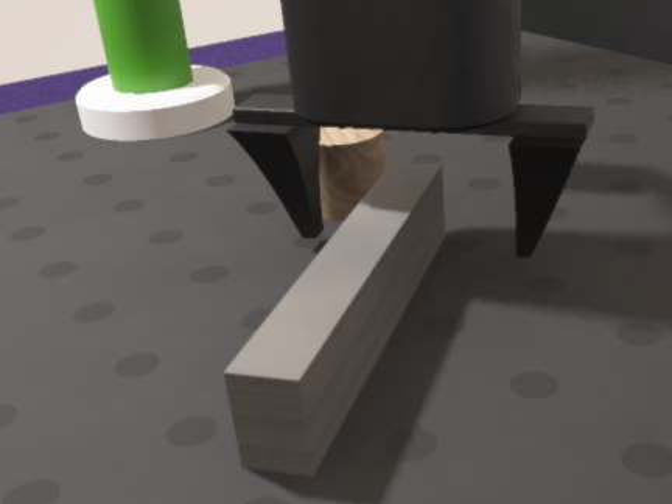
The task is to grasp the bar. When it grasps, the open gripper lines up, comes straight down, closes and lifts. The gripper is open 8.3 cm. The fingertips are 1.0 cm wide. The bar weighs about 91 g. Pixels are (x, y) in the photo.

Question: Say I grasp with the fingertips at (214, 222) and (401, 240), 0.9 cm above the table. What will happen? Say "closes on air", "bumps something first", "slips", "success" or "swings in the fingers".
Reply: bumps something first
